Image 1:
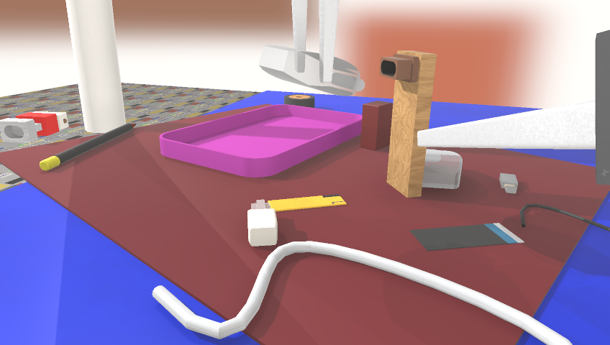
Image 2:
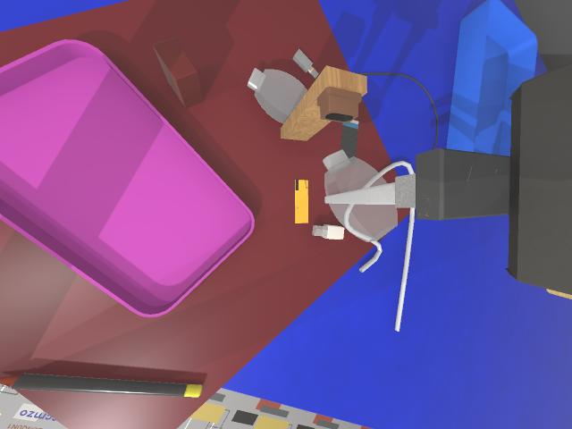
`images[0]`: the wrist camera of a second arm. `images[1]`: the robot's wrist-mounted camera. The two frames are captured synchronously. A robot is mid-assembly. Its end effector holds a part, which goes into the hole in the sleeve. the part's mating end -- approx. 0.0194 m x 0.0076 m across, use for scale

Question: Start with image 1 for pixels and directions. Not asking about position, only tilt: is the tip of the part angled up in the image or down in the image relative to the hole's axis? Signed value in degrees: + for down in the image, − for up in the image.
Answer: 13
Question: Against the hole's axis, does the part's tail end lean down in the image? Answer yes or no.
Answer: No
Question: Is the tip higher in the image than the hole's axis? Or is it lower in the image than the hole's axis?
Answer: Lower
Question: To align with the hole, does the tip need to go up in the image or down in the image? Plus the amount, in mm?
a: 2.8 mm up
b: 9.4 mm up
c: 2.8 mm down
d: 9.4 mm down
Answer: b
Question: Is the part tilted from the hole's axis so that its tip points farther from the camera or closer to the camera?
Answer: Farther
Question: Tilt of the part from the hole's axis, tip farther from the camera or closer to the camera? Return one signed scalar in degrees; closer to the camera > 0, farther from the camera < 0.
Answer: -27
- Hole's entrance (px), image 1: (388, 68)
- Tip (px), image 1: (353, 83)
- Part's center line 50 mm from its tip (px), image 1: (297, 66)
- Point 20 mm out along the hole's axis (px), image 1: (359, 68)
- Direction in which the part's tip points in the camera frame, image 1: [0.71, 0.06, 0.70]
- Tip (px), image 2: (332, 155)
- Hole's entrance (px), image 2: (339, 117)
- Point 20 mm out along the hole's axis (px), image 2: (339, 146)
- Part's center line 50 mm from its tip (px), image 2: (368, 212)
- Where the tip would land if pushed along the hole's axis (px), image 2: (332, 123)
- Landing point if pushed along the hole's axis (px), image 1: (387, 82)
